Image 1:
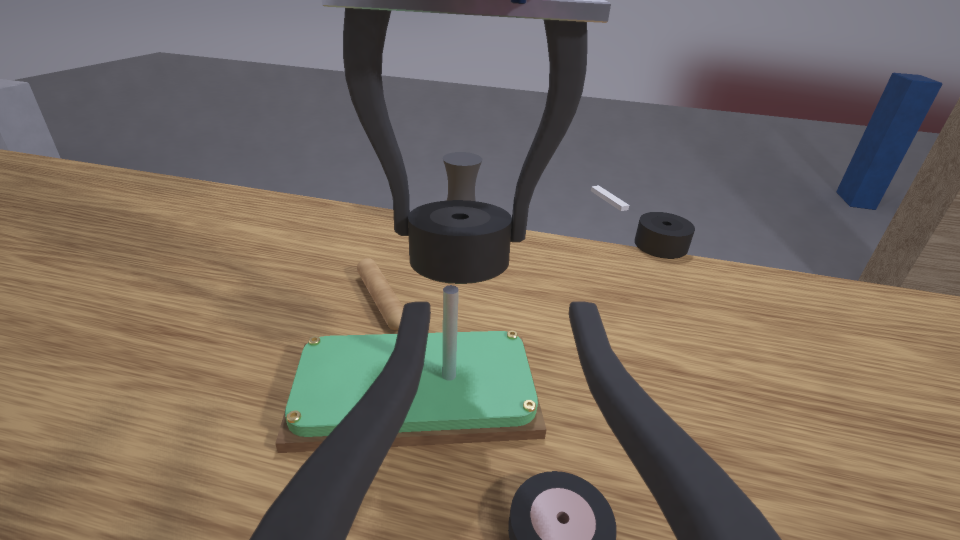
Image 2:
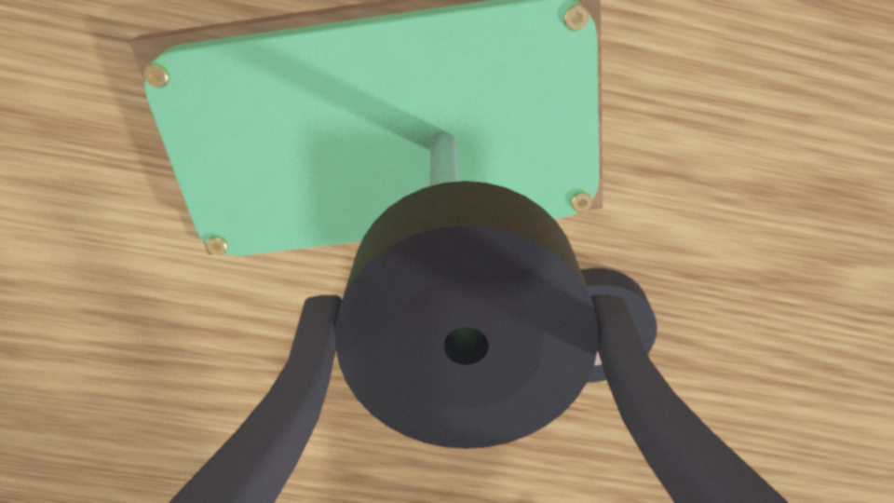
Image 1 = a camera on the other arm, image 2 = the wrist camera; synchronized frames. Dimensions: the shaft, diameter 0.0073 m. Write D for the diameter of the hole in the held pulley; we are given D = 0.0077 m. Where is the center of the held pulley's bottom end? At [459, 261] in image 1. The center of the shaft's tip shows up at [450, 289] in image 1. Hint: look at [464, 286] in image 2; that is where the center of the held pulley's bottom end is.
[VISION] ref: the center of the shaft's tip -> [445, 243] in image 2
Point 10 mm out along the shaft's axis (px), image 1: [451, 271]
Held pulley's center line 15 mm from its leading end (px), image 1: [459, 230]
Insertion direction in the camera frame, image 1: [-0.05, 0.84, 0.54]
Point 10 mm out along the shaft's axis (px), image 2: [445, 268]
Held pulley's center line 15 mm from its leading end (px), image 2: [465, 325]
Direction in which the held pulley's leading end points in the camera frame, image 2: [0.02, -0.43, 0.90]
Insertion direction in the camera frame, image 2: [0.00, -0.53, 0.85]
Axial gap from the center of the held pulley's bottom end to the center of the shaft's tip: 16 mm
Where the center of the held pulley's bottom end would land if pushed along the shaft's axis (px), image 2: [461, 244]
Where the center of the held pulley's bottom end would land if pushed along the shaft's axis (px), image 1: [458, 290]
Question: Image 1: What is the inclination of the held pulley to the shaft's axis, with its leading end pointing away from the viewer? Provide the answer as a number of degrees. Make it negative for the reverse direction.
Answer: -6
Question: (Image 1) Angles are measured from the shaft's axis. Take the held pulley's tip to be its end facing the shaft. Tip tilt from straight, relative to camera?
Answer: 6° toward the camera.
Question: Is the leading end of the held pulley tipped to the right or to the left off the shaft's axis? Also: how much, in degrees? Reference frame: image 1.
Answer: Right, 1°
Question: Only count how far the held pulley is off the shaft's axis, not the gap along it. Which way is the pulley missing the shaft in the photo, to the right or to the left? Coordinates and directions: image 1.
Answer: It's missing it to the right.
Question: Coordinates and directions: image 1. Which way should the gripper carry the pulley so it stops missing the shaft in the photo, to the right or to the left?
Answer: It should carry it to the left.
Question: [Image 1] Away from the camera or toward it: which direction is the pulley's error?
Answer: Toward the camera.
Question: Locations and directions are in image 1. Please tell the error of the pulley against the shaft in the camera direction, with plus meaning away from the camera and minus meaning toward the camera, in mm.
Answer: -1 mm
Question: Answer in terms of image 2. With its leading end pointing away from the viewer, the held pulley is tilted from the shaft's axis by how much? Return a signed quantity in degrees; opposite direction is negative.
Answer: 6
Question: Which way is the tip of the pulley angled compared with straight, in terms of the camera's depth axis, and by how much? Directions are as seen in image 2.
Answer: Away from the camera, 6°
